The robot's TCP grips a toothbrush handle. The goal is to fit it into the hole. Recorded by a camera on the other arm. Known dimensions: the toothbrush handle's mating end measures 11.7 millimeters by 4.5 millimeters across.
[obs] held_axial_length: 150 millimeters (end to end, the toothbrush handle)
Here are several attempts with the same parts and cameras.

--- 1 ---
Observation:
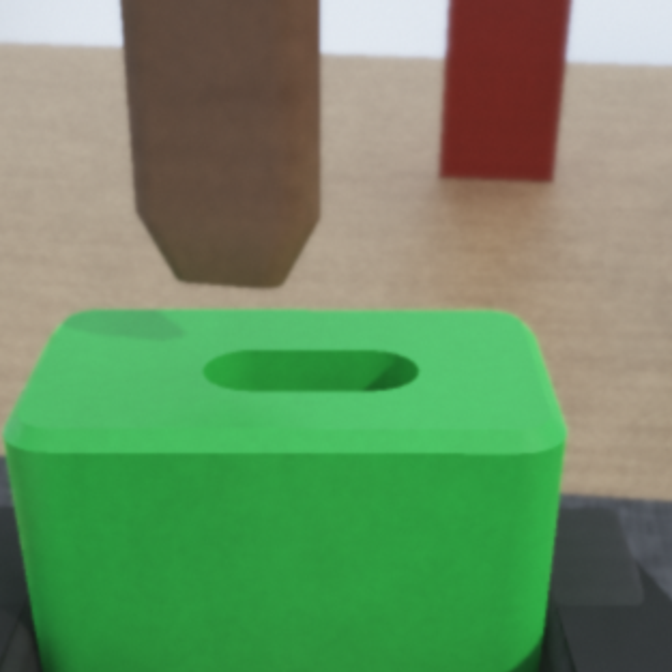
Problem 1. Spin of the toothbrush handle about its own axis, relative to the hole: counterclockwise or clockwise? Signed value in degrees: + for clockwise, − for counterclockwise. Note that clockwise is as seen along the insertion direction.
16
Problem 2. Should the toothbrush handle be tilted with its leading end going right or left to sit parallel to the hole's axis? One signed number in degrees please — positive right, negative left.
0
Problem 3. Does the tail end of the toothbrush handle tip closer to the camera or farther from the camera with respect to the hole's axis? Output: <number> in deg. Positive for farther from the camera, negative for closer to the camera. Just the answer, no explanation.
5
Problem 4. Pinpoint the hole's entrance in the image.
(311, 369)

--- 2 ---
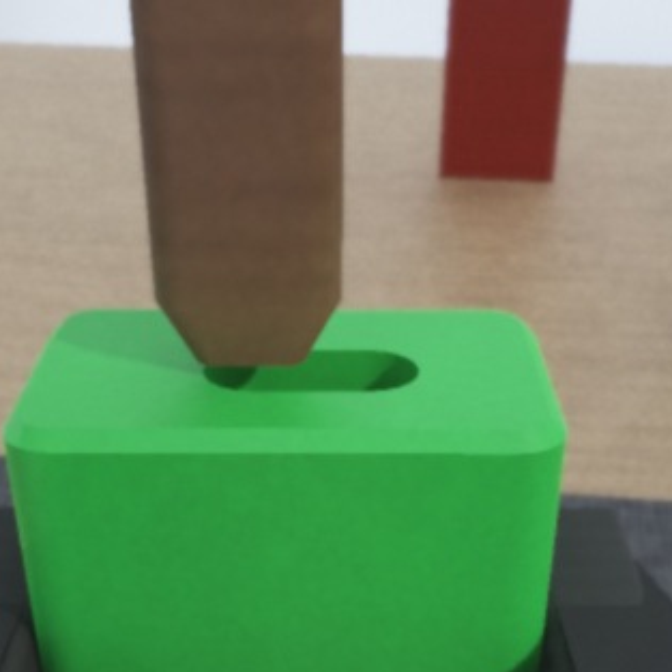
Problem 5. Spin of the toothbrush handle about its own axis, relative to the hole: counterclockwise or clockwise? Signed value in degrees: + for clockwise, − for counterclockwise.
0
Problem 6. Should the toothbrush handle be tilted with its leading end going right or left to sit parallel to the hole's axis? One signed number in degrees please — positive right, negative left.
0
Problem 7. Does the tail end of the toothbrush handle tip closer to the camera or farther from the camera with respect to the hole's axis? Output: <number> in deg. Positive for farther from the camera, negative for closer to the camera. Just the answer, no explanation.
0
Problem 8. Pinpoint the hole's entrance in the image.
(311, 369)

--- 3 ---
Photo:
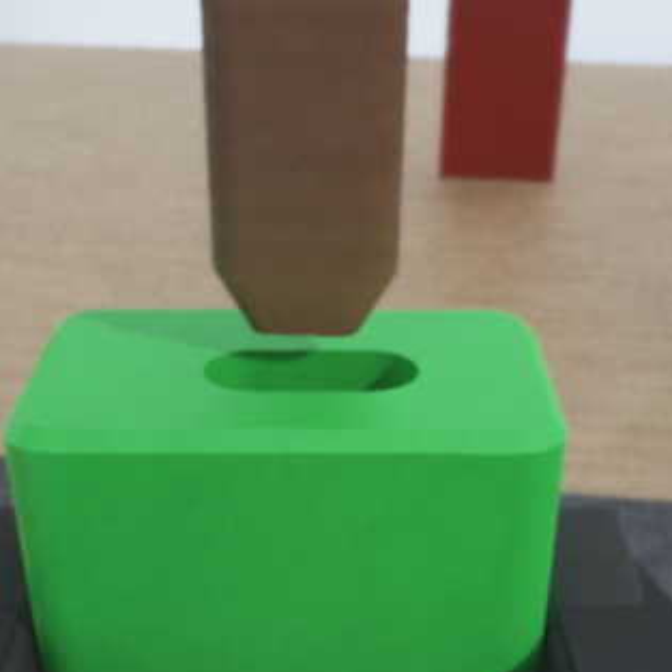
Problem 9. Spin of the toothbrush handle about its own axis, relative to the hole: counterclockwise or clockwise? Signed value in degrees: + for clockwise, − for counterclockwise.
3
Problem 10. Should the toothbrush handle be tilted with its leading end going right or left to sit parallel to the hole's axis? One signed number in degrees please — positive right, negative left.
1
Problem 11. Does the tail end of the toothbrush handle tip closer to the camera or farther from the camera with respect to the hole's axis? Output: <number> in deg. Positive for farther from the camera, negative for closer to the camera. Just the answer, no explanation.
-1
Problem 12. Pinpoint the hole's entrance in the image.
(311, 369)

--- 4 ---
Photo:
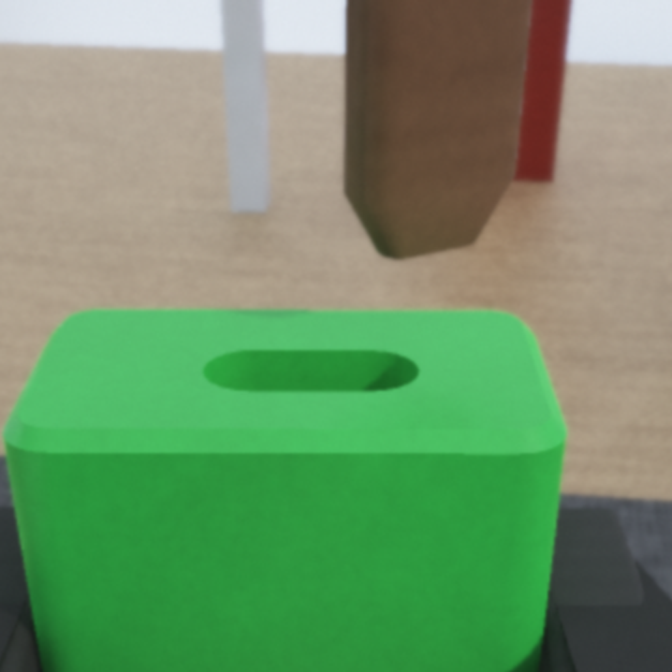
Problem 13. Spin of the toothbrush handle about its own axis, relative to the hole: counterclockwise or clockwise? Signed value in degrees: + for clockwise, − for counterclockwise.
-28
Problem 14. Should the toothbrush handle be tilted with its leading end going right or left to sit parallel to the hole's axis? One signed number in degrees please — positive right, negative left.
0
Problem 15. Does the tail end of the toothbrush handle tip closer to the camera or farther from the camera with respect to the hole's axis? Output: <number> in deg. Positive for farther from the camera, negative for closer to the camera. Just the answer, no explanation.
-5
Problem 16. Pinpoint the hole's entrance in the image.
(311, 369)

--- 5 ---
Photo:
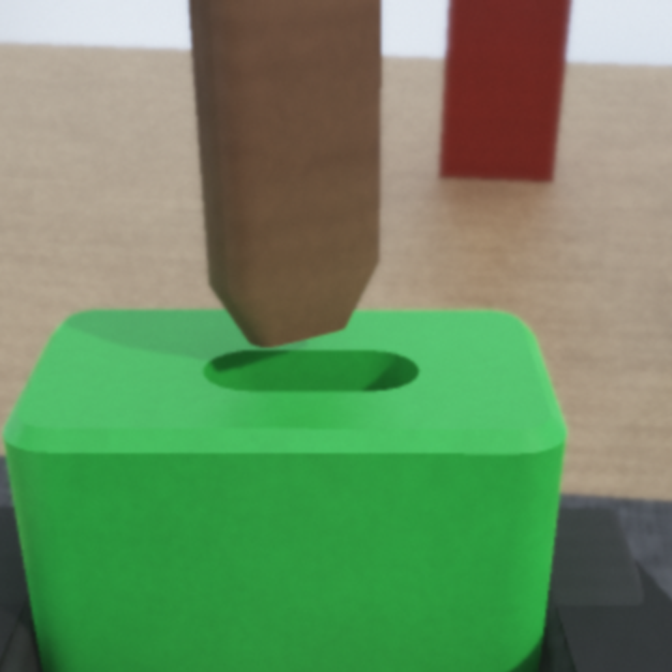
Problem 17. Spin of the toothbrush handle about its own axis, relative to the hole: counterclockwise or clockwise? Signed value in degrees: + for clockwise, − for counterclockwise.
-32
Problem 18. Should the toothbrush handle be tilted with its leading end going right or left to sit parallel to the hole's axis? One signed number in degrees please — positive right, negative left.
-1
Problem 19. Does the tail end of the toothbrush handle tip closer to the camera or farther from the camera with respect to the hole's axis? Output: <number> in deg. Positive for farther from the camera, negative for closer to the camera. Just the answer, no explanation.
-1
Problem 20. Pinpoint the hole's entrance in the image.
(311, 369)

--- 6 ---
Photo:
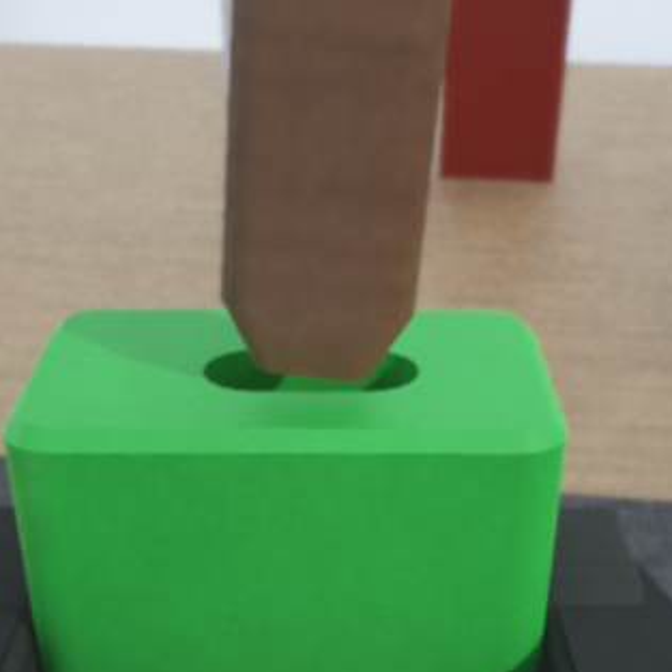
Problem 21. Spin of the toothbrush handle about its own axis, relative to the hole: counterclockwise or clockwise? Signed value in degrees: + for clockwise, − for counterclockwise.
5
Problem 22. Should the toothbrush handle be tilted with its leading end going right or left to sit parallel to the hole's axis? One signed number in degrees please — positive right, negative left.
5
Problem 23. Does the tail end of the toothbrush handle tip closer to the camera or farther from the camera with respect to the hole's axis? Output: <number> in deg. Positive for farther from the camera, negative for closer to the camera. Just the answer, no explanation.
5
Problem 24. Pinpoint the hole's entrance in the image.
(311, 369)

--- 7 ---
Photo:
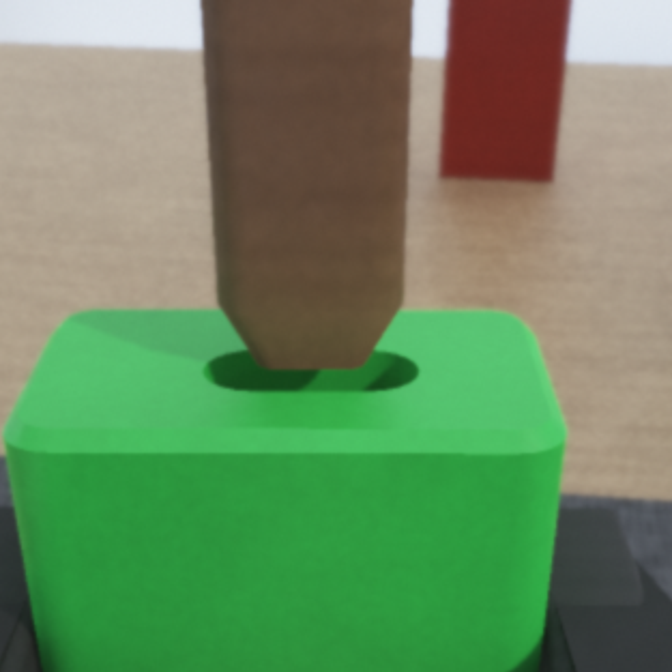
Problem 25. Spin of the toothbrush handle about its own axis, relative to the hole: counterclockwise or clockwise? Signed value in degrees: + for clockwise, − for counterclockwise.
0
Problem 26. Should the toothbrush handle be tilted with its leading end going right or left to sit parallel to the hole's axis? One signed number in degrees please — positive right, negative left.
0
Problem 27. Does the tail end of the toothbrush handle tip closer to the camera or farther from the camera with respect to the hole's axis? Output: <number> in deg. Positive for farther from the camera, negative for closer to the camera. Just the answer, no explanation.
0
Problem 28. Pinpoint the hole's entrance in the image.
(311, 369)

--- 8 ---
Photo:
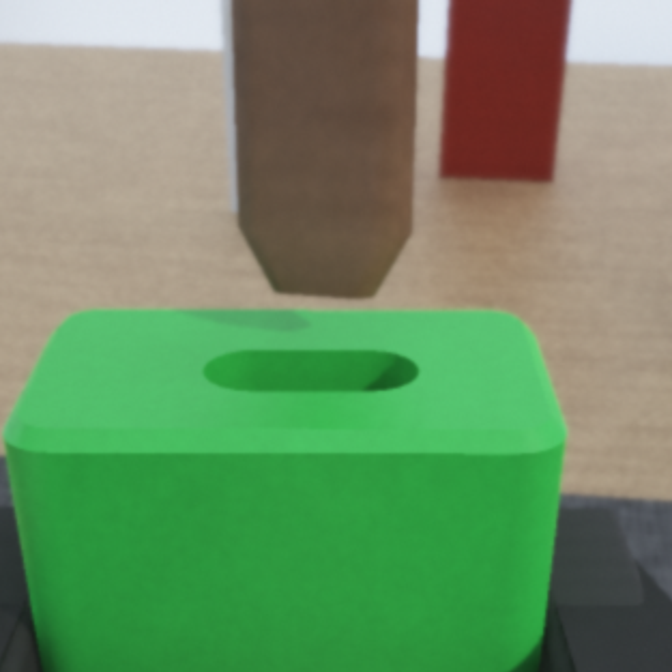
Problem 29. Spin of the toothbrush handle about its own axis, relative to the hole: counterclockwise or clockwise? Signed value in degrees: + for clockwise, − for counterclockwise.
19
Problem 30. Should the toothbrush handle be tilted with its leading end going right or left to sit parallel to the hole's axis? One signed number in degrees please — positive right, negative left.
0
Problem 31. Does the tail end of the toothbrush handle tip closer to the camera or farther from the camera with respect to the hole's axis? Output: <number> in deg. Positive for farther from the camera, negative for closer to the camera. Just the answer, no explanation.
9
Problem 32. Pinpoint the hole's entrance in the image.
(311, 369)
